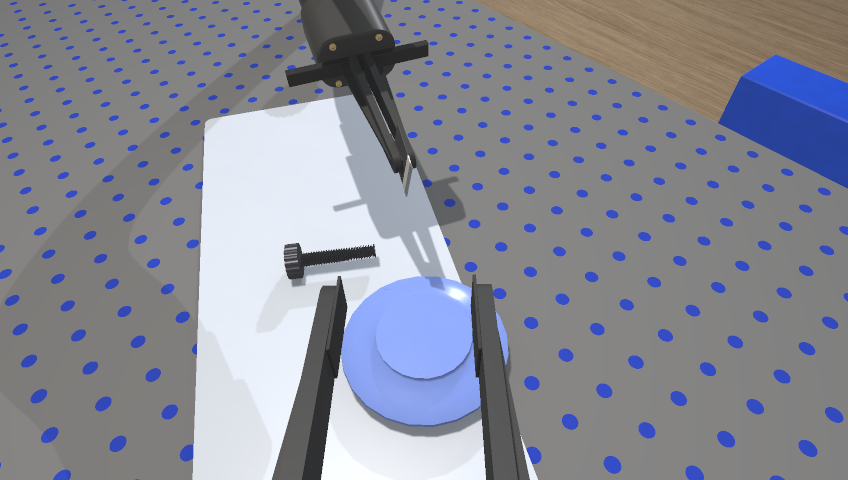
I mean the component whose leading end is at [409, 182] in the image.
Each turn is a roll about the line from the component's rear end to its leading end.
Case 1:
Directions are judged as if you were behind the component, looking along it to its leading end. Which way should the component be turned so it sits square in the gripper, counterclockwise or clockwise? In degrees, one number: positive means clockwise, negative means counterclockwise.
+9
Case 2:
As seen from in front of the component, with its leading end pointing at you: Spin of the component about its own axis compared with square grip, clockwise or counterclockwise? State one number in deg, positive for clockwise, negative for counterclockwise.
+9
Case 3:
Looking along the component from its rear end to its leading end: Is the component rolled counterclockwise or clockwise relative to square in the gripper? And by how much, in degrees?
Counterclockwise, 9 degrees
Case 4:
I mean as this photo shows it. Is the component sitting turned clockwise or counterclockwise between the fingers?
Clockwise
